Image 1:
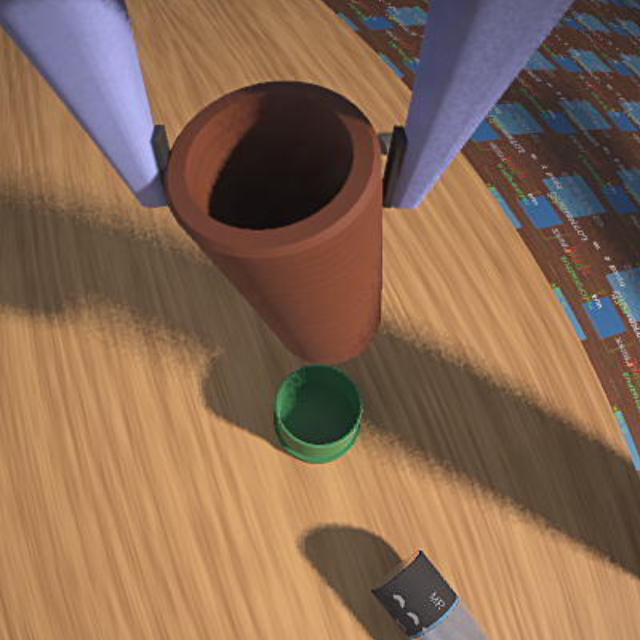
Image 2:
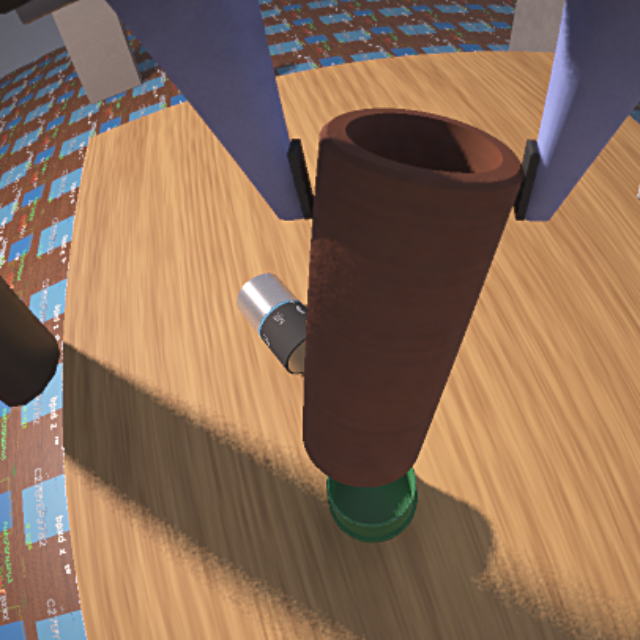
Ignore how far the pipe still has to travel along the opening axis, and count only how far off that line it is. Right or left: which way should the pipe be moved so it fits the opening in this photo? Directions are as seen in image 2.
right
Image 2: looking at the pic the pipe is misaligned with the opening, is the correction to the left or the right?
to the right
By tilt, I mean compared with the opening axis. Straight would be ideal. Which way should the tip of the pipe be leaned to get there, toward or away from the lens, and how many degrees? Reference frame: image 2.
Away from the lens, 11°
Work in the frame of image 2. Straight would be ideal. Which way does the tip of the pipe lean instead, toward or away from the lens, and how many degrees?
Toward the lens, 11°
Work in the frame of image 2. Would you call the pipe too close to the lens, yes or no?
Yes
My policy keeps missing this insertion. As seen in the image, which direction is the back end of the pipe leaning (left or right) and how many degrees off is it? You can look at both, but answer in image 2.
Right, 10 degrees
